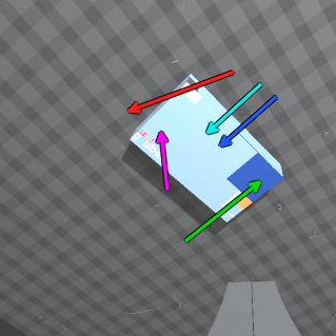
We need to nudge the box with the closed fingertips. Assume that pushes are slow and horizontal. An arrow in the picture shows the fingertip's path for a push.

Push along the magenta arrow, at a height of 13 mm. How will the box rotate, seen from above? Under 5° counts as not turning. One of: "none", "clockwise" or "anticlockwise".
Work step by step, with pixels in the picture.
The push goes from (167, 188) to (161, 133).
In the picture, it goes mostly up.
The center of mass is at (210, 152).
The push's line passes left of the center of mass.
Pushing up, left of the center of mass, turns it clockwise.
Answer: clockwise
